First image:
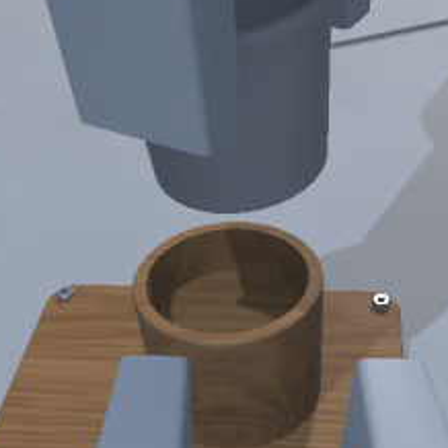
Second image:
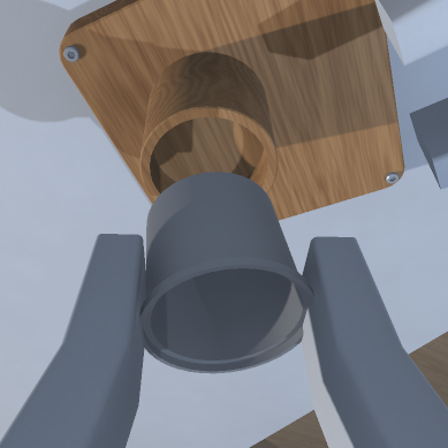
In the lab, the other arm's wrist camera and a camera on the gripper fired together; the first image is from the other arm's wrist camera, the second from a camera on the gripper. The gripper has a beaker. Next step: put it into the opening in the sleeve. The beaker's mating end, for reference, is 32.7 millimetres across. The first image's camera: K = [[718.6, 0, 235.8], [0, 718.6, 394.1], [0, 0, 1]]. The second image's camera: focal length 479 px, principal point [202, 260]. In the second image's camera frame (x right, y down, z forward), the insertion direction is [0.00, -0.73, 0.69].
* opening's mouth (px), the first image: [227, 277]
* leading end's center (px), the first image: [240, 155]
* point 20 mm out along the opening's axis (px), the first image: [219, 199]
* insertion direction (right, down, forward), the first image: [0.07, 0.66, 0.75]
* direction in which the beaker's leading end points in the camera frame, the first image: [0.12, 0.59, 0.80]
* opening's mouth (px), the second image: [208, 170]
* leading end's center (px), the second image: [210, 224]
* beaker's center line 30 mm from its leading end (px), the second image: [227, 318]
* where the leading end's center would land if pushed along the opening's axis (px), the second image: [209, 154]
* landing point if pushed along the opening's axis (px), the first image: [249, 284]
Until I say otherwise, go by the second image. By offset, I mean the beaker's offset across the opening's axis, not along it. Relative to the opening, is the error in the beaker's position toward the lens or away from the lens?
Toward the lens
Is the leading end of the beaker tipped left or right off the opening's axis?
left
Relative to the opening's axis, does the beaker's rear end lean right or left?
right
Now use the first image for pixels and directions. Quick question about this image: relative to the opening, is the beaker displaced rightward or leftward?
It's displaced rightward.
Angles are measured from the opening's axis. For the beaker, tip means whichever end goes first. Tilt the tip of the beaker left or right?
Left
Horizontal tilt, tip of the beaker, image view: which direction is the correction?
Left
